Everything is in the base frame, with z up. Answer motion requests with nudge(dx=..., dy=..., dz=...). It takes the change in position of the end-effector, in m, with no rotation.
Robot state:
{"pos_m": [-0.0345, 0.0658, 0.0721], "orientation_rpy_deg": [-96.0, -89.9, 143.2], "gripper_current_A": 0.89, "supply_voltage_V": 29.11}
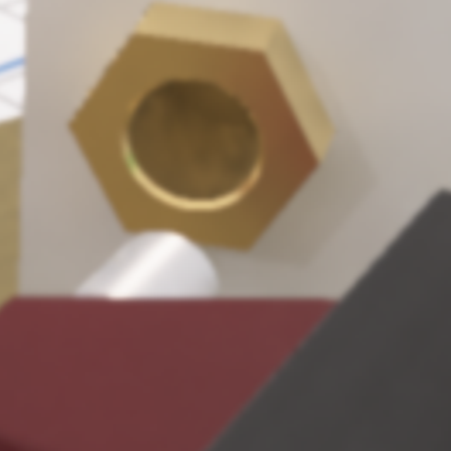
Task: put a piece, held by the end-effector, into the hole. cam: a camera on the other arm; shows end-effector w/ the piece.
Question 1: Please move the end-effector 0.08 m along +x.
nudge(dx=0.0800, dy=0.0000, dz=0.0000)
